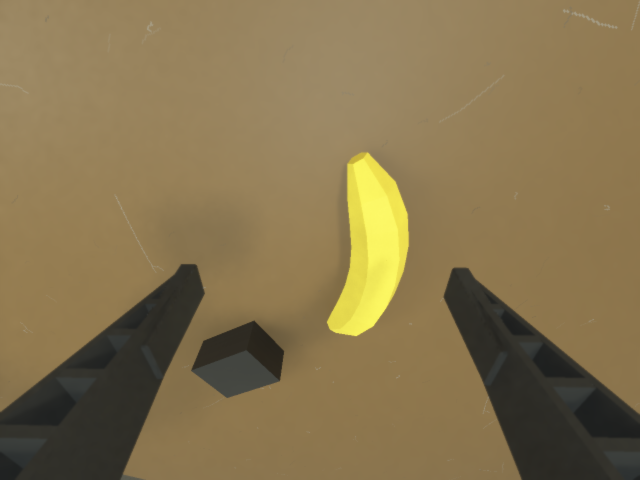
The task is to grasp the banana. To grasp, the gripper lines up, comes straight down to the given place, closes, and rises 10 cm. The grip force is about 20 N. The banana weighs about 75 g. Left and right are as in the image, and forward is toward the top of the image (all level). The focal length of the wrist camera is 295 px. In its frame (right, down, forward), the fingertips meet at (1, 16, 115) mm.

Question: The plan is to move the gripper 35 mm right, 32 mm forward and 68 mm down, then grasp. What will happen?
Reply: It slips out as the fingers close.

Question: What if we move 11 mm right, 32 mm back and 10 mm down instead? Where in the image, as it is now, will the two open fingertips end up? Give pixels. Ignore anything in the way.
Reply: (245, 317) and (446, 320)

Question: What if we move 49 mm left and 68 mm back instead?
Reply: (137, 377) and (321, 380)

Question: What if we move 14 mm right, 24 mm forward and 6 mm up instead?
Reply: (221, 235) and (514, 238)

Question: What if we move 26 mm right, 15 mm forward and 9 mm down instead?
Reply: (268, 235) and (517, 238)

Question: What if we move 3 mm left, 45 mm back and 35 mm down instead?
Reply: (235, 298) and (402, 300)

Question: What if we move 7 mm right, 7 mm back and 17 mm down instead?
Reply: (234, 267) and (447, 270)
